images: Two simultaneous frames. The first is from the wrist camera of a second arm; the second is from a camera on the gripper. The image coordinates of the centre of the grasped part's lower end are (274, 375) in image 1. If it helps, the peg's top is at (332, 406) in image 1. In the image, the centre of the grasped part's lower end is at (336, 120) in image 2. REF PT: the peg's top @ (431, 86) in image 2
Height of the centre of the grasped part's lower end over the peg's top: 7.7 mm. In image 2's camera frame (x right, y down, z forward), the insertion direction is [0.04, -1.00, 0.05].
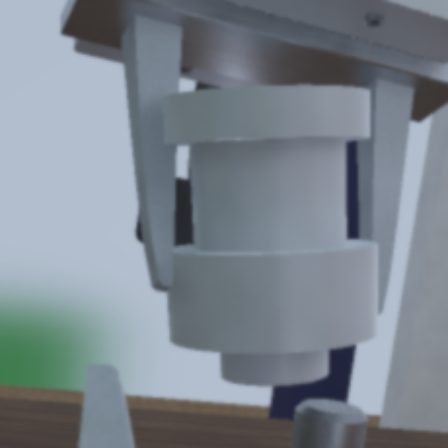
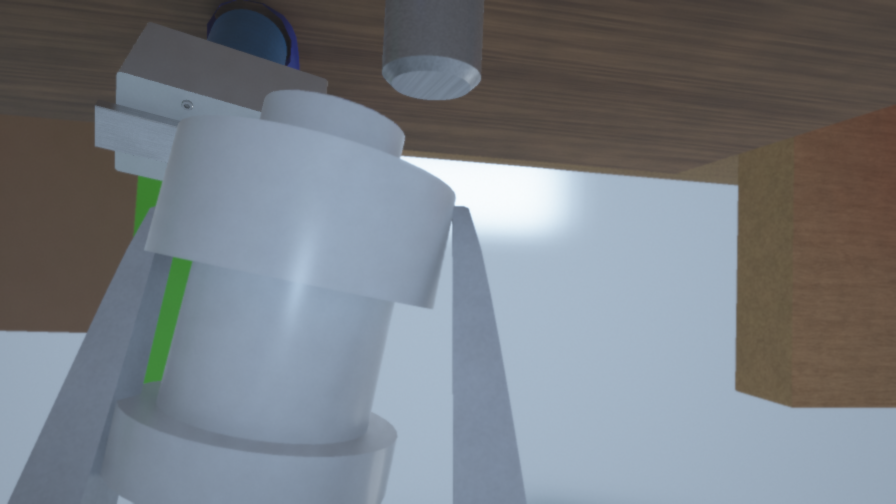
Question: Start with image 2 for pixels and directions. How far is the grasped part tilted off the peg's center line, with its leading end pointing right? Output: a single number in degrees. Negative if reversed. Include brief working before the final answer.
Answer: Leading end at (336, 120)
50 mm back along its center line: (277, 373)
If it were straight, that would be at (322, 376)
The difference has a component of 44.2 px left
At about 5.42 px/mm, that's 44.2 / 5.42 = 8.2 mm
Its back end leans asin(8.2 / 50) = 9° that way, so its leading end points right
Answer: 9
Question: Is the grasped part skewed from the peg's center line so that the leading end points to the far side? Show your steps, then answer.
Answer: If it were straight, the grasped part would be seen about 74° from end-on
It's seen about 73° from end-on
Its back end leans 74 - 73 = 1° to the near side, so its leading end points to the far side
Answer: yes
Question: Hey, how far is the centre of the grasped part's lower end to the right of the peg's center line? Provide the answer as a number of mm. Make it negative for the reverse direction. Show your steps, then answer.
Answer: Leading end at (336, 120), peg at (431, 86)
Gap along the axis ≈ 7.7 mm
Pushed straight on, it lands at (338, 82)
Its miss has a component of 92.3 px left
Scale that way ≈ 5.1 px/mm
Offset = 92.3 / 5.1 = 18.1 mm
Answer: -18.1
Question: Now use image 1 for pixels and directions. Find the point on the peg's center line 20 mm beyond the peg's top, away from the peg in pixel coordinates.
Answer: (344, 332)
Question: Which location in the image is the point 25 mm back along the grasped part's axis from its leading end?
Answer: (271, 276)
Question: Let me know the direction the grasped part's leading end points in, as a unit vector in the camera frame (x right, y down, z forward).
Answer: [0.03, 0.96, 0.28]
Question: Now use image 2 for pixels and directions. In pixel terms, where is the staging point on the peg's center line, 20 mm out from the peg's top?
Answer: (426, 186)
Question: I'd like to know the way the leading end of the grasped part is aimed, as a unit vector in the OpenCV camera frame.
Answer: [0.20, -0.97, 0.11]
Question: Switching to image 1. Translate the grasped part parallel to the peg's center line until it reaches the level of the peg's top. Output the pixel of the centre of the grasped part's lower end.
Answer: (270, 404)
